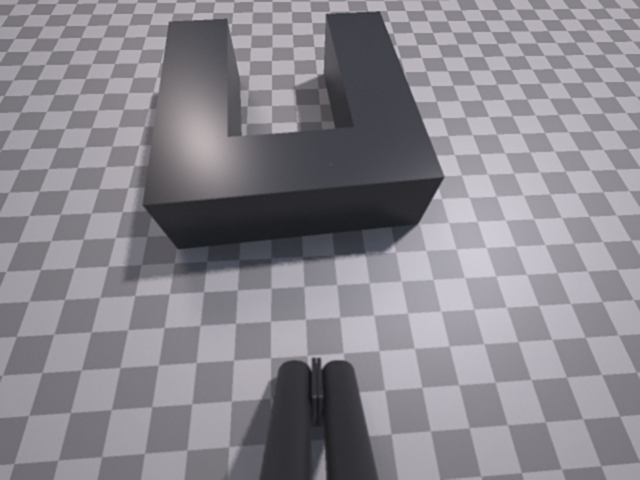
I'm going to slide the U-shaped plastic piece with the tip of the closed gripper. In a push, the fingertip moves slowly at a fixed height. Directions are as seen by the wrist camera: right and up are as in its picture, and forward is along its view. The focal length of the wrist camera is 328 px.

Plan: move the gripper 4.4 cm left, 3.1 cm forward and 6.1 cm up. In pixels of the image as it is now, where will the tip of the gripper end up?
(214, 200)

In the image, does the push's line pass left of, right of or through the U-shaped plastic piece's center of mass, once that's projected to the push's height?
Left of it

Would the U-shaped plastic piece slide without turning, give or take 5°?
No
